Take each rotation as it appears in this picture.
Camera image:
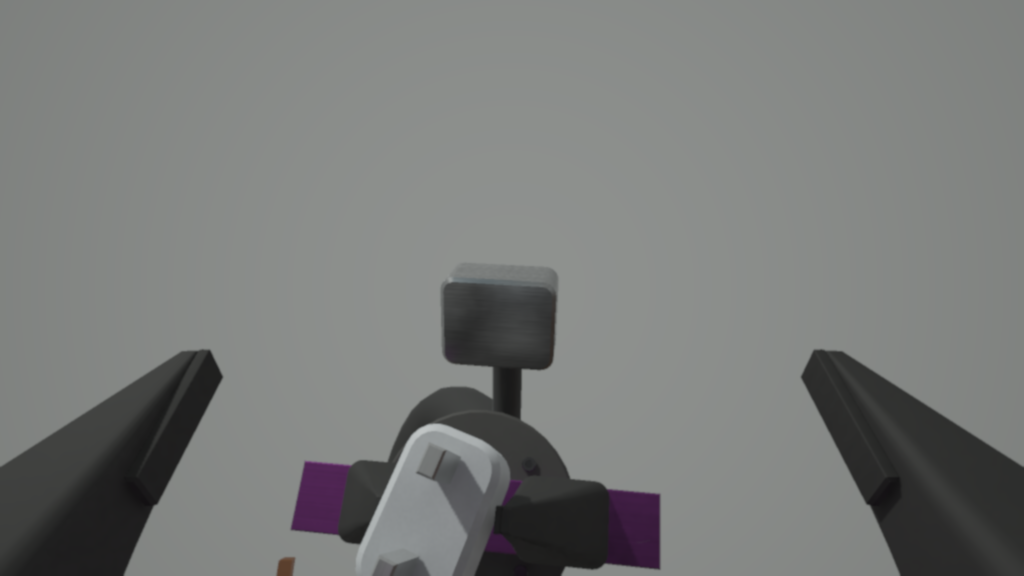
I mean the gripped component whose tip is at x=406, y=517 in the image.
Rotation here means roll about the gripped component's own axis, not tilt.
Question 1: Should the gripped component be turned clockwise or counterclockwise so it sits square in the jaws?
Counterclockwise

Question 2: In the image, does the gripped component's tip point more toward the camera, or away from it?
Toward
